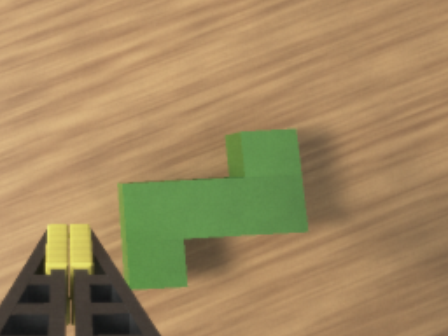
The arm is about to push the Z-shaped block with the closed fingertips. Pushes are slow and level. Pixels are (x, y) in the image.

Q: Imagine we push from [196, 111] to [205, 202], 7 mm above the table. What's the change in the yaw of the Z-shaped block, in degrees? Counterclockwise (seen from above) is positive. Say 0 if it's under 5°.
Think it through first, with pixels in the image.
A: In the image, it goes mostly down.
The center of mass is at [207, 206].
The push's line passes through the center of mass.
Pushing down, through the center of mass, slides it with almost no turn.
Answer: 0
